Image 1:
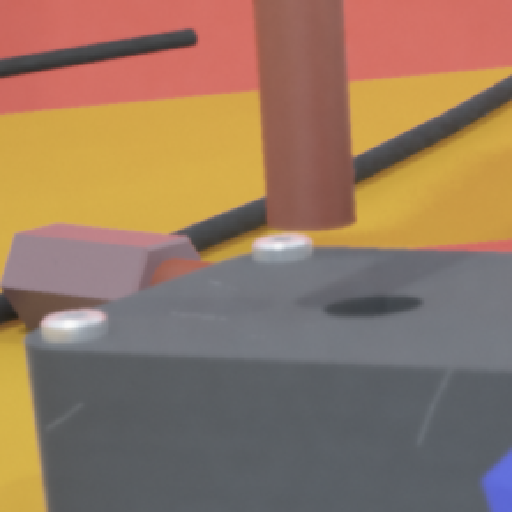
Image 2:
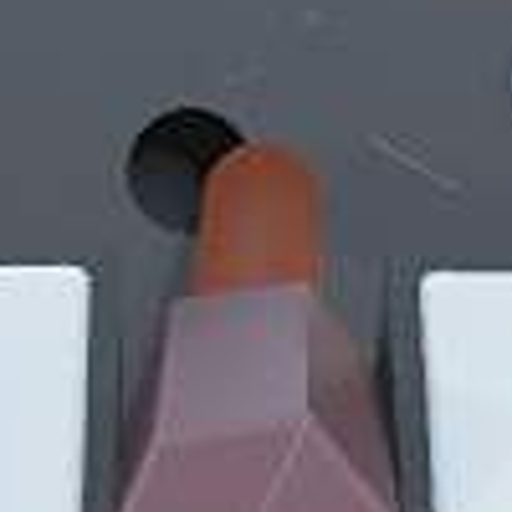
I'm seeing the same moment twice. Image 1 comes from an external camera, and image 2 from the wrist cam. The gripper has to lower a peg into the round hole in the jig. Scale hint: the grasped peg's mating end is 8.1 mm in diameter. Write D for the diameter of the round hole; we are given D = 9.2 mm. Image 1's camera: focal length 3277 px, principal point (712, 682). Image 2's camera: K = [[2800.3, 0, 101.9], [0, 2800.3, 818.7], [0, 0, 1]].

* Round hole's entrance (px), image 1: (373, 306)
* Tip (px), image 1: (311, 223)
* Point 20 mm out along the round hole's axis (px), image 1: (352, 86)
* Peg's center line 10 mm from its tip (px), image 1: (305, 112)
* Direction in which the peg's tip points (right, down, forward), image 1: [0.02, 0.95, 0.32]
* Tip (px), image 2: (260, 199)
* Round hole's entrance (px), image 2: (189, 171)
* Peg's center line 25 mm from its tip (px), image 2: (258, 286)
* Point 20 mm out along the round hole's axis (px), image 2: (192, 234)
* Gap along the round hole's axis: 7.8 mm
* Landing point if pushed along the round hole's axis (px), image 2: (257, 176)
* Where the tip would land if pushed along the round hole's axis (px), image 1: (320, 307)
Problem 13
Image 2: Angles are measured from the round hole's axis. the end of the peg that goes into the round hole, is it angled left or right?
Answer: right
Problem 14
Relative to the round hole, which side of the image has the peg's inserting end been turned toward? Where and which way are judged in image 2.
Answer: Right
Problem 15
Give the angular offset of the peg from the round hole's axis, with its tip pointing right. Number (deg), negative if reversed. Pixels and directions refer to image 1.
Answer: -2
